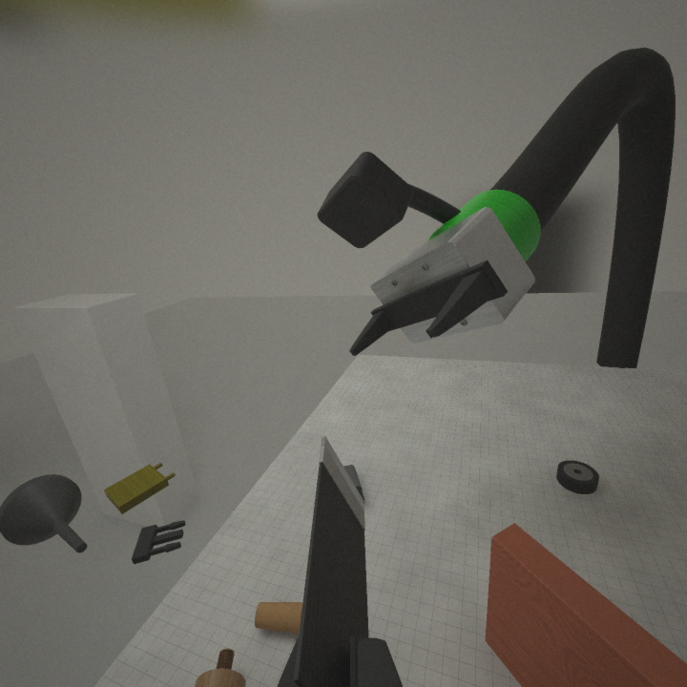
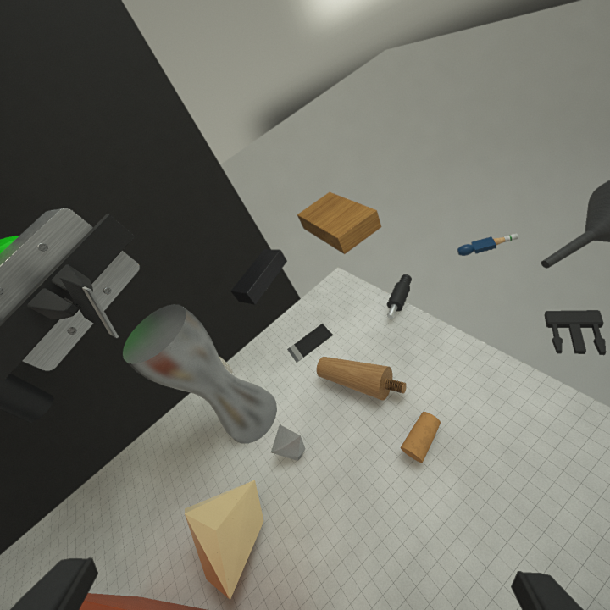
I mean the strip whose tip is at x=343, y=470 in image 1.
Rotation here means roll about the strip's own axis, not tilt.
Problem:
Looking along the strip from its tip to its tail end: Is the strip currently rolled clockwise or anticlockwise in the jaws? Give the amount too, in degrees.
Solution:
26 degrees clockwise
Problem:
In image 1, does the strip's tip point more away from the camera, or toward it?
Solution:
away
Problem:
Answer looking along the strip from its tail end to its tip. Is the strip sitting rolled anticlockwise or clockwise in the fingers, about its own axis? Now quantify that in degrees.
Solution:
26 degrees anticlockwise
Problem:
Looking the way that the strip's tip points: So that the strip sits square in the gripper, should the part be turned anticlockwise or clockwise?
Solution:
clockwise
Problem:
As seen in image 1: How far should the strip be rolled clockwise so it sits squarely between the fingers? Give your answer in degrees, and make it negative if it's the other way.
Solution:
26
